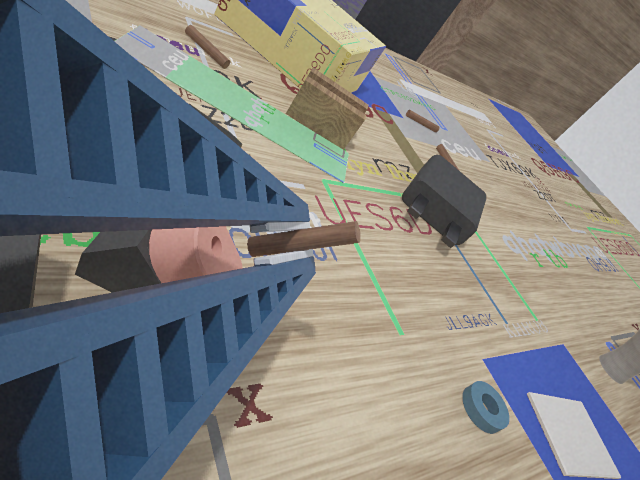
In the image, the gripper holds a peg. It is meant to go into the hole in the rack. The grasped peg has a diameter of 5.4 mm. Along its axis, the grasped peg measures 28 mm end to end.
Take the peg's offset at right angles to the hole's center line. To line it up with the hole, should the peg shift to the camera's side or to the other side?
the camera's side

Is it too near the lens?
No

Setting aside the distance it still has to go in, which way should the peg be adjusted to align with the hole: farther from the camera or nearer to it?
Nearer

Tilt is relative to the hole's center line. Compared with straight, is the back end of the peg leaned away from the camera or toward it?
Toward the camera

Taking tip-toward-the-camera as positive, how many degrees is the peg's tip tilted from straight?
-2 degrees

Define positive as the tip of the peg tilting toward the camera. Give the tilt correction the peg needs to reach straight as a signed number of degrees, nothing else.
2

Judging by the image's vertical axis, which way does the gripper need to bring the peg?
Up

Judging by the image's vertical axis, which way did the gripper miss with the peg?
Down
